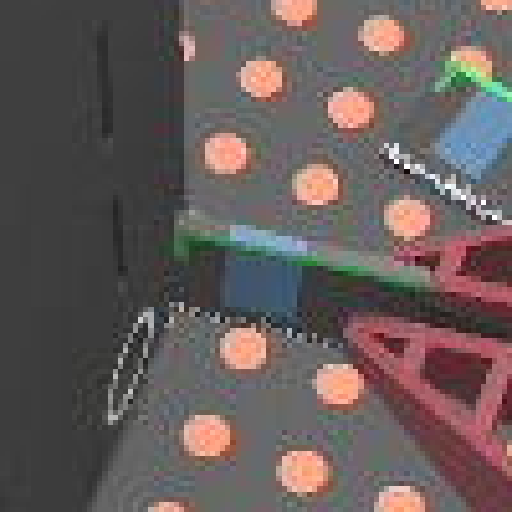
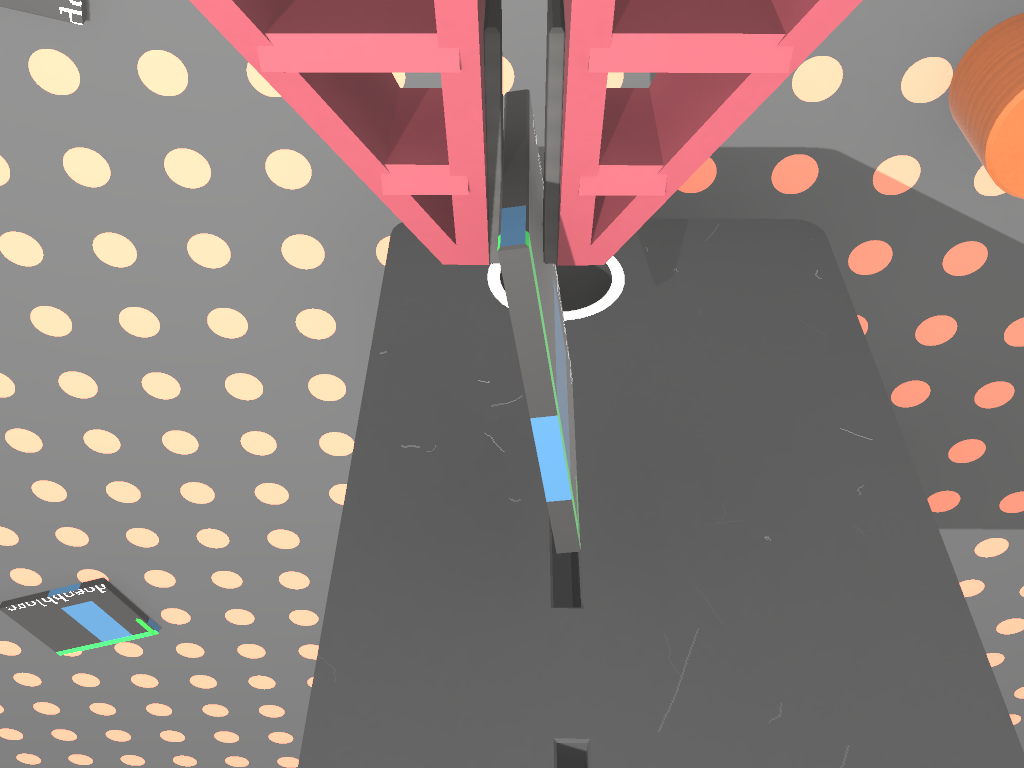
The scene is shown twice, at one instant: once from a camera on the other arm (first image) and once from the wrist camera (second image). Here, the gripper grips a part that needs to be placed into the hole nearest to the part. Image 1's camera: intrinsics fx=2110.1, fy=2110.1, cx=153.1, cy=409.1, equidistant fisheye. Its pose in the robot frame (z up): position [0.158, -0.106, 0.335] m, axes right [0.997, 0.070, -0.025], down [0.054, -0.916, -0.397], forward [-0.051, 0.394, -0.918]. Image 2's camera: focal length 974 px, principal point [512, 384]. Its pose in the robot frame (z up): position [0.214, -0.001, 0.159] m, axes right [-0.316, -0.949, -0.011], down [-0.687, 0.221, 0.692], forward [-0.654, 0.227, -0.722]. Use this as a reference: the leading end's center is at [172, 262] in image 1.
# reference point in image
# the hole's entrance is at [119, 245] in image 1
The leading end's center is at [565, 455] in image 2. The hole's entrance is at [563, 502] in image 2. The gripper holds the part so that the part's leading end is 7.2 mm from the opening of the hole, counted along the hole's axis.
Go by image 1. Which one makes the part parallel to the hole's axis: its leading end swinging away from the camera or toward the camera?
Away
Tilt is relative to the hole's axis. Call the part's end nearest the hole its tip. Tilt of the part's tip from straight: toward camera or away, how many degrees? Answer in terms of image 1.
Toward, 6°
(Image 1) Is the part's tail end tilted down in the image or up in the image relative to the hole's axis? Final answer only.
Up
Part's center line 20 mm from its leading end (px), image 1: [325, 297]
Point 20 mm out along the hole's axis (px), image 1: [265, 296]
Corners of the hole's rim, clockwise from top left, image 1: [119, 190], [126, 279], [119, 295], [111, 207]
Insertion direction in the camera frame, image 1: [-0.93, -0.34, 0.17]
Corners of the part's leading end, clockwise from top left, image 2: [552, 375], [572, 373], [580, 552], [556, 555]
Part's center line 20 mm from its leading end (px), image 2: [536, 287]
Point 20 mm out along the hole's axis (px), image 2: [571, 356]
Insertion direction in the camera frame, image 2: [0.00, 0.72, 0.69]
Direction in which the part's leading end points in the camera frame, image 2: [0.15, 0.74, 0.65]
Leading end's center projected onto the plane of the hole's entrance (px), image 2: [562, 503]
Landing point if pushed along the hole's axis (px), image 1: [119, 244]
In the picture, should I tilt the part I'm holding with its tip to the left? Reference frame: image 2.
Yes
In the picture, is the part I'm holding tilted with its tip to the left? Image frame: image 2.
No
